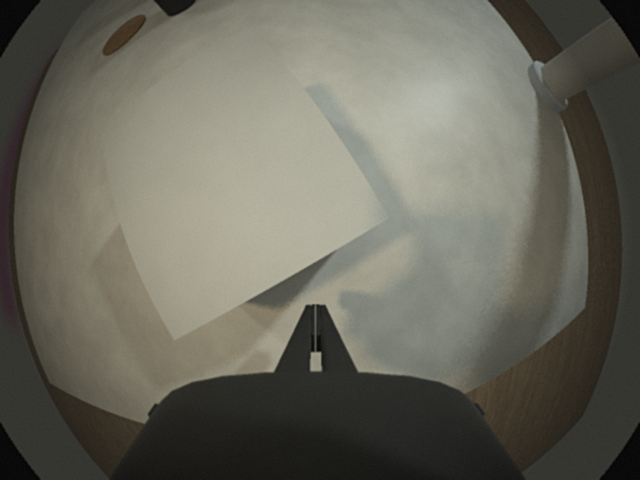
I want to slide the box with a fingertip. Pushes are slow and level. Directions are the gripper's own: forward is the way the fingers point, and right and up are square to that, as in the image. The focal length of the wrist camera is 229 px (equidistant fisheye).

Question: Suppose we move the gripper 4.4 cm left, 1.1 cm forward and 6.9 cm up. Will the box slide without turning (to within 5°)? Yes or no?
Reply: Yes

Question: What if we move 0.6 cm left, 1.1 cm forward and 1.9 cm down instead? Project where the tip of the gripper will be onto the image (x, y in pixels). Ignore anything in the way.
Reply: (306, 329)

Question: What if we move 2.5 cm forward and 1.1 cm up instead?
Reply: (315, 281)

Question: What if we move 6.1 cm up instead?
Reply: (316, 207)

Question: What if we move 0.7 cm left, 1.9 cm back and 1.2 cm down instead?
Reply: (302, 346)
